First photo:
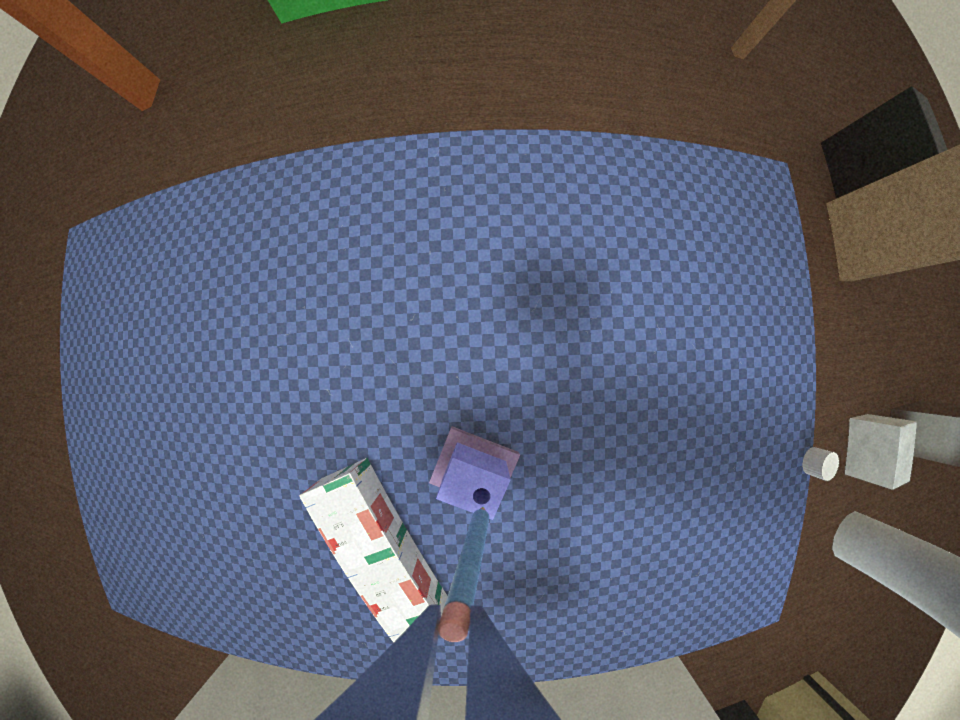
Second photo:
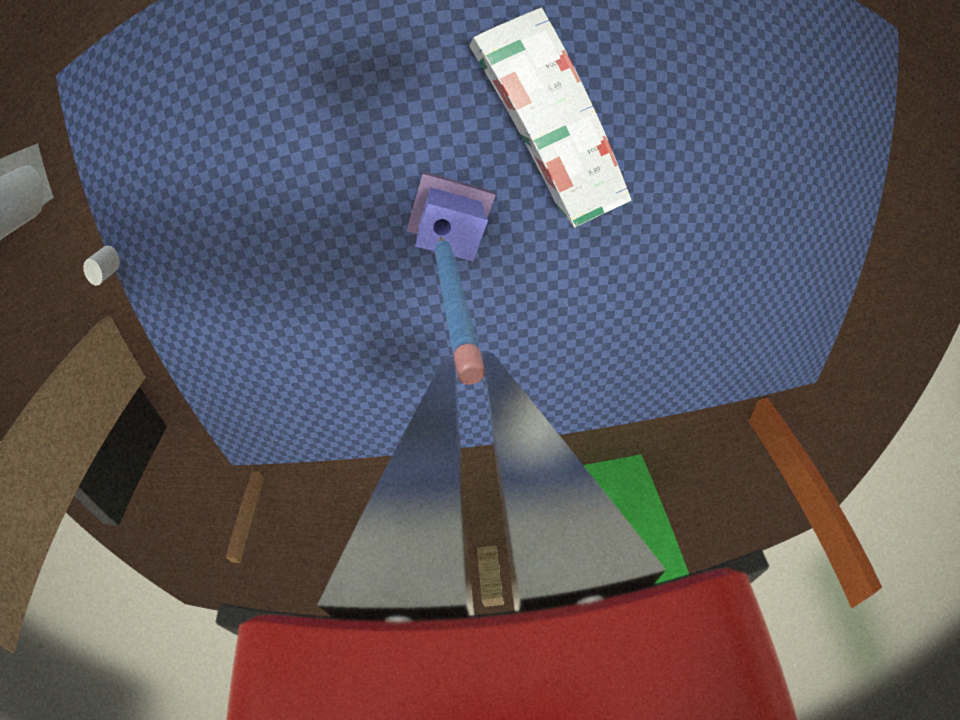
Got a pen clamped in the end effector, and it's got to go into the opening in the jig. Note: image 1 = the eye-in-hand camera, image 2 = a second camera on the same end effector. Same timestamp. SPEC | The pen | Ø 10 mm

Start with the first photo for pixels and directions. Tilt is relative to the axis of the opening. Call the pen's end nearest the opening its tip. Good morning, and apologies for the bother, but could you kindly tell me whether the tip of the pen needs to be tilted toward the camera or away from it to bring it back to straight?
Toward

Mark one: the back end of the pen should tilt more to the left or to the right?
right
